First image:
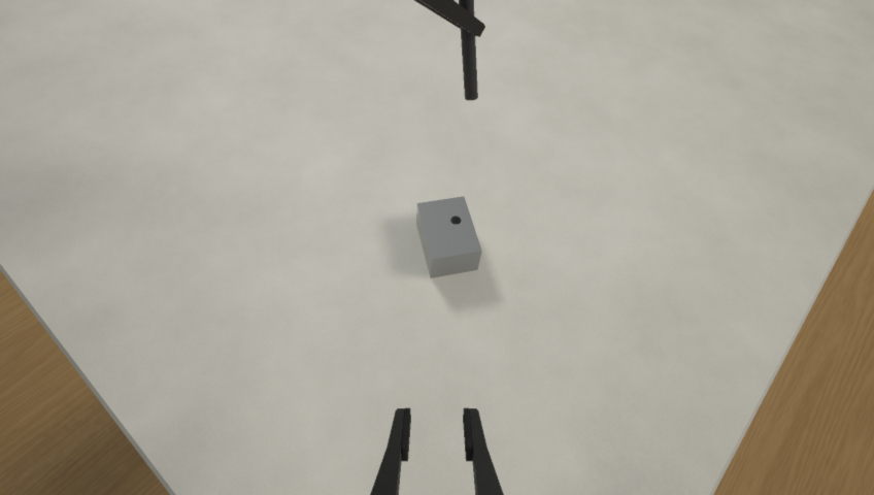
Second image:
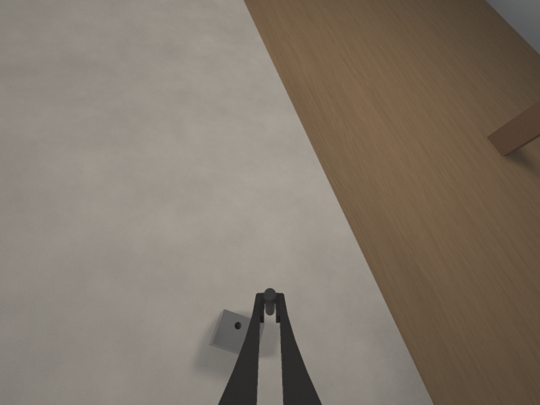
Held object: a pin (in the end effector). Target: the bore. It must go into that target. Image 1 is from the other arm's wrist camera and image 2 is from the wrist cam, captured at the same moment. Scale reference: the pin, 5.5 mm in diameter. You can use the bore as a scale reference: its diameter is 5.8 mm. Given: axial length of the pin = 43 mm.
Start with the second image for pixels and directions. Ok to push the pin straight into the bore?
Not yet. Tilt the pin's tail end 19° to the right, pivoting on its tip. Shift the pin 0.6 mm toward the top of the picture. Then slide it straight in.
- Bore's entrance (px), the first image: (455, 220)
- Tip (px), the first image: (471, 97)
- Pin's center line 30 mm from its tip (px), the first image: (467, 19)
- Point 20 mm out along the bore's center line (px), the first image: (458, 196)
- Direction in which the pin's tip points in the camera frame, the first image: [0.09, 0.76, 0.64]
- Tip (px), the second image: (270, 310)
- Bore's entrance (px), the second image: (238, 325)
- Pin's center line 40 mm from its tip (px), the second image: (270, 295)
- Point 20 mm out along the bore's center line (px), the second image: (243, 322)
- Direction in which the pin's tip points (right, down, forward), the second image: [0.00, 0.51, 0.86]
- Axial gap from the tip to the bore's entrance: 83.5 mm
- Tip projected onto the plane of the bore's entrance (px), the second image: (238, 326)
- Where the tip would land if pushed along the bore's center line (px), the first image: (454, 220)
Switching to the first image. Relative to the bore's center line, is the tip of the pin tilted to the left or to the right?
Right
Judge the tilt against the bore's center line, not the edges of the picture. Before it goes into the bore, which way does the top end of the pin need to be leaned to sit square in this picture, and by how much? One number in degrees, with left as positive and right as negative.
-10°
